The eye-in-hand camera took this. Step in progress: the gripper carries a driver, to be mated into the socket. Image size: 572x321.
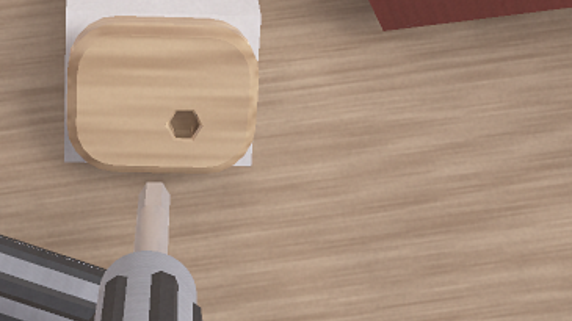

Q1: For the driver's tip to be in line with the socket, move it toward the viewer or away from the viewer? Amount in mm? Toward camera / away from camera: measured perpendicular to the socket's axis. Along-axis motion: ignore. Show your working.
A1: Leading end at (154, 194), socket at (184, 125)
Gap along the axis ≈ 10.4 mm
Pushed straight in, it lands at (152, 174)
Its miss has a component of 42.9 px away from the viewer
Scale that way ≈ 5.9 px/mm
Offset = 42.9 / 5.9 = 7.3 mm
Answer: Toward, 7.3 mm
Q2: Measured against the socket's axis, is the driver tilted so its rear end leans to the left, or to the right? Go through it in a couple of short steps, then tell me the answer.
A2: Leading end at (154, 194)
30 mm back along its center line: (148, 277)
If it were straight, that would be at (162, 264)
The difference has a component of 15.9 px to the left
At about 7.39 px/mm, that's 15.9 / 7.39 = 2.2 mm
Its rear end leans asin(2.2 / 30) = 4° that way, so its leading end points to the right
Answer: Left
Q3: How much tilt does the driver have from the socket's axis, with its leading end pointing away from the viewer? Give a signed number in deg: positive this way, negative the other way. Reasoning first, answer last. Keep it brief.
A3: If it were straight, the driver would be seen about 18° from end-on
It's seen about 22° from end-on
Its rear end leans 22 - 18 = 4° away from the viewer, so its leading end points toward the viewer
Answer: -4
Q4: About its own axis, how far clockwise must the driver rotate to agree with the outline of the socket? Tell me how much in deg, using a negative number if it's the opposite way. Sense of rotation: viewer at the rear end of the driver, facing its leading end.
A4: 2
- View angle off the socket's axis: 16°
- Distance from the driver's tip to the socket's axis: 9.7 mm
